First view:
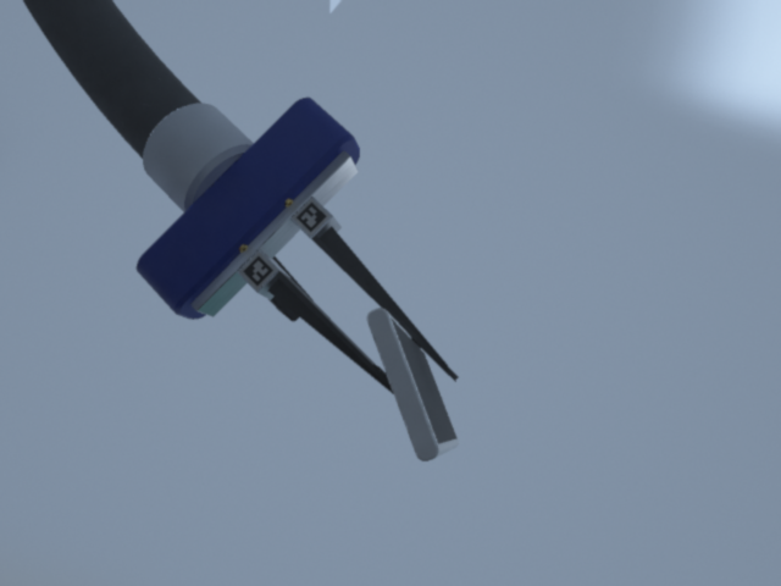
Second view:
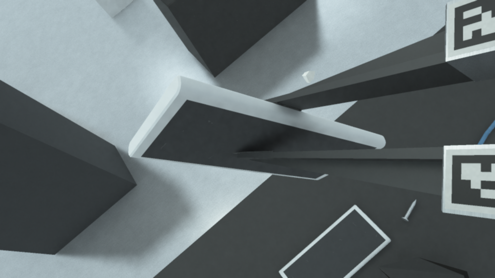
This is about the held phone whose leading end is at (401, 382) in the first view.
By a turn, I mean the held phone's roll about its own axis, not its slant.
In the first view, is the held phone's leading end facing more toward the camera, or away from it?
toward
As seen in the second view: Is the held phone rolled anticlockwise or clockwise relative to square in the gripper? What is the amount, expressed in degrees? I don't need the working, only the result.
anticlockwise, 24 degrees
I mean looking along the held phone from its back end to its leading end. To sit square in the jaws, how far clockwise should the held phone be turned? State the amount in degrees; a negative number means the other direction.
24
